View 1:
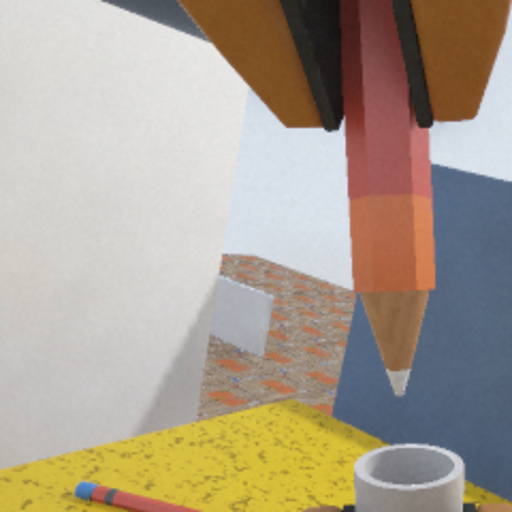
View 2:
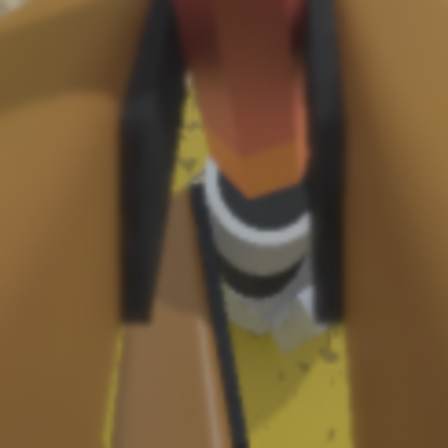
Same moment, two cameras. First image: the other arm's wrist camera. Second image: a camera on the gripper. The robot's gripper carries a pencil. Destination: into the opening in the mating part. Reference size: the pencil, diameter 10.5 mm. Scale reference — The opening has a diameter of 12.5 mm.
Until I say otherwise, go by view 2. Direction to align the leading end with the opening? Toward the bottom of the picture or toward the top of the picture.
up
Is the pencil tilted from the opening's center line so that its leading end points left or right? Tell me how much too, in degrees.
right, 4°
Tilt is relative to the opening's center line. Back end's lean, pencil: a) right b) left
b
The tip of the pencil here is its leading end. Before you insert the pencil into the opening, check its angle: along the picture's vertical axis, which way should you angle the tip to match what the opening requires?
Up
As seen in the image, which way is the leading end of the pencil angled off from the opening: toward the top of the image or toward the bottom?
bottom
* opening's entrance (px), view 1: (409, 464)
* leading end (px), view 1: (399, 394)
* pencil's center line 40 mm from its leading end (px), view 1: (384, 75)
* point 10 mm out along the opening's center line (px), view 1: (409, 395)
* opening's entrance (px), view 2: (269, 173)
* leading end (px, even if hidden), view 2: (268, 187)
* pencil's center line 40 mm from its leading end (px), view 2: (245, 32)
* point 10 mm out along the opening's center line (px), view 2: (271, 156)
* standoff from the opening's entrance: 11.2 mm
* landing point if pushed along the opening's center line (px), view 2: (265, 204)
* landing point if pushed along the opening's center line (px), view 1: (400, 474)
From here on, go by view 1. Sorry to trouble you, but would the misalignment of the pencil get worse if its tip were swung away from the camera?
No
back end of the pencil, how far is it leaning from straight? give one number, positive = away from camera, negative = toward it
+8°
